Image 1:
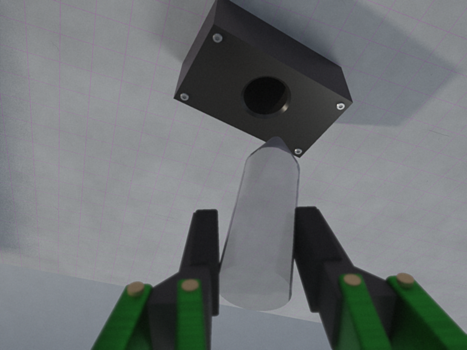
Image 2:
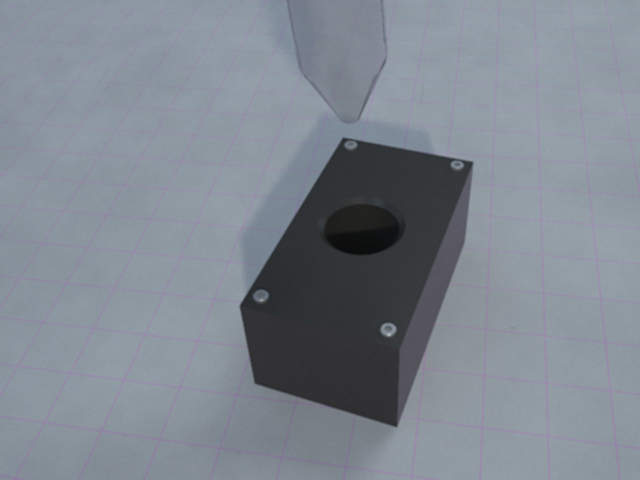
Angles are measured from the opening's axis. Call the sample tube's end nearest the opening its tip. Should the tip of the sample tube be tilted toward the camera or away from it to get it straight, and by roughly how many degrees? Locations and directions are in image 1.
Toward the camera, 6°
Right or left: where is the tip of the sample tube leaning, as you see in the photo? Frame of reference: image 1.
right
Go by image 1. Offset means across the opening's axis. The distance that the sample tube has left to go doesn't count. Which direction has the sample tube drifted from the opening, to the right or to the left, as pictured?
It has drifted to the right.
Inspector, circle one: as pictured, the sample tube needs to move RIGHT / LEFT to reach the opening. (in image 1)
Left
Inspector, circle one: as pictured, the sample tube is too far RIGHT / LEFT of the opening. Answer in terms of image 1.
Right
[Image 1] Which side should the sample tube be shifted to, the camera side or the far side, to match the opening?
The far side, 2 mm.
